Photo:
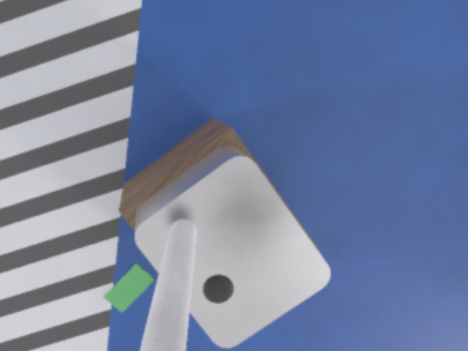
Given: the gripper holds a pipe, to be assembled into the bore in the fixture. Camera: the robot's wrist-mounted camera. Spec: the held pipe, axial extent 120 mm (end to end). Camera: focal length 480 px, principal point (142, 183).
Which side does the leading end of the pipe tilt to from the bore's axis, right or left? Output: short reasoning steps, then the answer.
Leading end at (183, 231)
50 mm back along its center line: (171, 300)
If it were straight, that would be at (198, 289)
The difference has a component of 29.6 px left
At about 3.76 px/mm, that's 29.6 / 3.76 = 7.9 mm
Its rear end leans asin(7.9 / 50) = 9° that way, so its leading end points right
=> right

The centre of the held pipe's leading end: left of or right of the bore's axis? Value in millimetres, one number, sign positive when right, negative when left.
-5.9

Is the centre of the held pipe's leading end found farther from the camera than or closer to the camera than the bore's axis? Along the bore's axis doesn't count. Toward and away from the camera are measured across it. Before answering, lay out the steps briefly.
Leading end at (183, 231), bore at (218, 289)
Gap along the axis ≈ 9.7 mm
Pushed straight in, it lands at (181, 224)
Its miss has a component of 72.8 px closer to the camera
Scale that way ≈ 2.42 px/mm
Offset = 72.8 / 2.42 = 30.1 mm
=> closer

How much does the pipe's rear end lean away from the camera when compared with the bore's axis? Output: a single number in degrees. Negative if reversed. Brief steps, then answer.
Leading end at (183, 231)
50 mm back along its center line: (171, 300)
If it were straight, that would be at (198, 289)
The difference has a component of 3.5 px farther from the camera
At about 3.52 px/mm, that's 3.5 / 3.52 = 1.0 mm
Its rear end leans asin(1.0 / 50) = 1° that way, so its leading end points closer to the camera
=> +1
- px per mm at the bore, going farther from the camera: 2.3
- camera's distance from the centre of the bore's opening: 19.7 cm
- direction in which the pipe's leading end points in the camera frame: [0.14, -0.27, 0.95]
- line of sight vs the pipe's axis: 22 degrees
